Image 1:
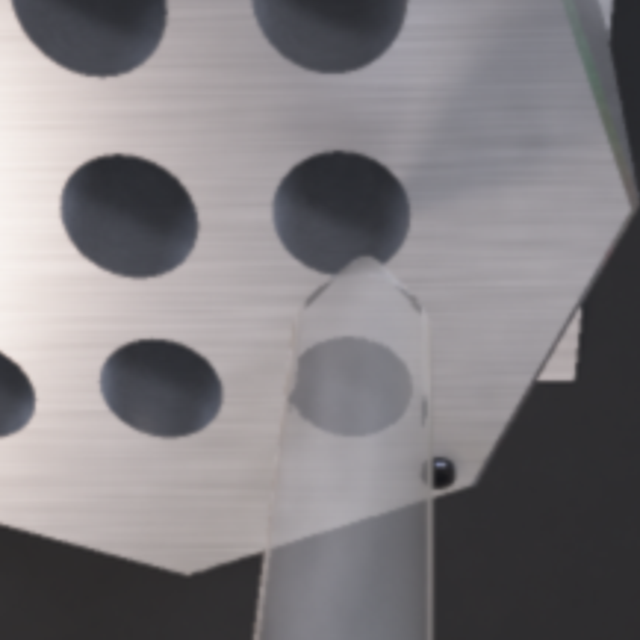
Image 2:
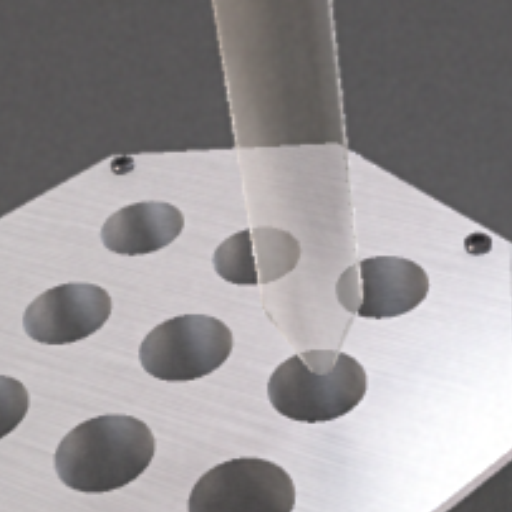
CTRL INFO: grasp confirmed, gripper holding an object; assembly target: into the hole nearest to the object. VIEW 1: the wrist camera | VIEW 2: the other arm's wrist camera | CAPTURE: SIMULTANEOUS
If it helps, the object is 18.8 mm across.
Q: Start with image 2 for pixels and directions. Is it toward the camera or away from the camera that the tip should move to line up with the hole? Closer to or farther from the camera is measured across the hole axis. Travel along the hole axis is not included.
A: Away

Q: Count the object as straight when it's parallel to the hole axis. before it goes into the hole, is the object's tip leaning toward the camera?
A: yes

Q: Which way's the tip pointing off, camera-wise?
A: Toward the camera.

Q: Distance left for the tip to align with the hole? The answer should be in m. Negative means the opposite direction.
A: 0.0014

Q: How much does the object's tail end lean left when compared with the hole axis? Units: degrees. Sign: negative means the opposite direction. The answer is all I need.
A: -1

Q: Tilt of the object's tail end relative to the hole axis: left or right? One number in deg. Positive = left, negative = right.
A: -1
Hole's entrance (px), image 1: (341, 216)
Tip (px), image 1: (366, 271)
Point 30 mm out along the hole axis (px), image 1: (332, 340)
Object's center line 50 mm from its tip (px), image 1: (352, 498)
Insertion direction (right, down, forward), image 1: [0.02, -0.76, 0.65]
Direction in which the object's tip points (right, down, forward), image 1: [0.02, -0.73, 0.68]
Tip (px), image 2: (321, 366)
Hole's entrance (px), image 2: (317, 385)
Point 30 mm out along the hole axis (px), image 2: (298, 270)
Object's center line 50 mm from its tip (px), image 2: (292, 149)
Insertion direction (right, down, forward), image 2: [0.15, 0.78, 0.60]
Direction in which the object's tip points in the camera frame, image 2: [0.13, 0.81, 0.58]
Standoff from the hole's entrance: 0.0094 m
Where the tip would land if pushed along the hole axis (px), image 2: (326, 400)
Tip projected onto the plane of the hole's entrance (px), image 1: (367, 234)
